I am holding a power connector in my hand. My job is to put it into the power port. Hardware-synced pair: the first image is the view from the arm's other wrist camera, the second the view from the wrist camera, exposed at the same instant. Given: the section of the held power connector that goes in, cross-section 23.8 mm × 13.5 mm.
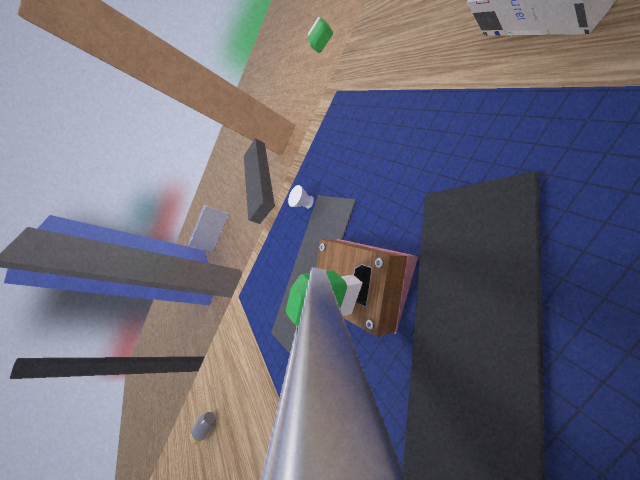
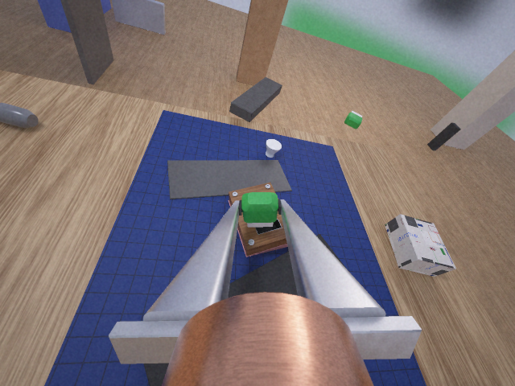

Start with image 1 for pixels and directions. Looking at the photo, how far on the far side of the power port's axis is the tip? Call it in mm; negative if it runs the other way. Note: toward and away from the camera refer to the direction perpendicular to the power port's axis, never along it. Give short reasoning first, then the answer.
Image 1: tip at (350, 292), power port at (360, 284)
Image 2: tip at (260, 220), power port at (267, 224)
Let g be the gap along the axis, d the offset away from image 1's camera, and s the offset downward in image 1
s ≈ 4.6 mm
In image 1 it looks 7.0 mm out along the axis: 0.7 g + 0.71 d - 0.01 s = 7.0
In image 2 it looks -7.8 mm across the axis (right is positive): -0.8 d - 0.6 s = -7.8
Solving: g = 3.7 mm, d = 6.3 mm
Answer: +6.3

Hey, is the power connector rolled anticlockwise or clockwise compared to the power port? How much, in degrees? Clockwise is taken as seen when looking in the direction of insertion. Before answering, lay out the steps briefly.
Across its tip, its midline runs from (345, 307) to (355, 276)
Matched to the power port, that would run from (349, 310) to (351, 274)
So it's rolled about 18° clockwise
Answer: Clockwise, 18 degrees
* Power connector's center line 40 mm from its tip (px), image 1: (296, 304)
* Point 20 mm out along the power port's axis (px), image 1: (336, 285)
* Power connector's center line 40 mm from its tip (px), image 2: (259, 199)
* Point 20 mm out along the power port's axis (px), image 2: (270, 214)
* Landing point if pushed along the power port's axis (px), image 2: (259, 222)
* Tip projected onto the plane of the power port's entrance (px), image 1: (354, 292)

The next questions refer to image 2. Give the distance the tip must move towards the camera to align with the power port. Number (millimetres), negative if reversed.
+0.5

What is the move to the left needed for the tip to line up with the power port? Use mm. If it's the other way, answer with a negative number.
-7.8
